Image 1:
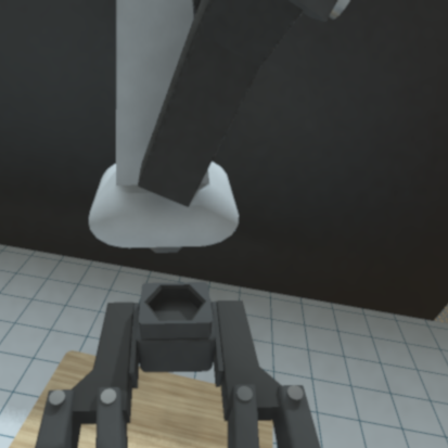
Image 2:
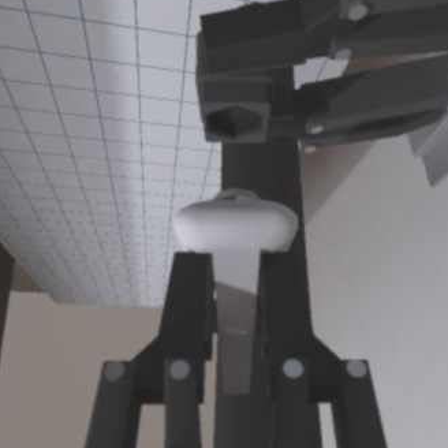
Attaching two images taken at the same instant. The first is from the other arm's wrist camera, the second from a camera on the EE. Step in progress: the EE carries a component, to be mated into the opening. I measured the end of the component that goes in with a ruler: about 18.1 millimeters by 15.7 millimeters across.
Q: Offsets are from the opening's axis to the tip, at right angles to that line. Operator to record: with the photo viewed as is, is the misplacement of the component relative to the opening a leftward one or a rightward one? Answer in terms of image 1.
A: Leftward
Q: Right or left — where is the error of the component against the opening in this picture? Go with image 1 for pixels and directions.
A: Left
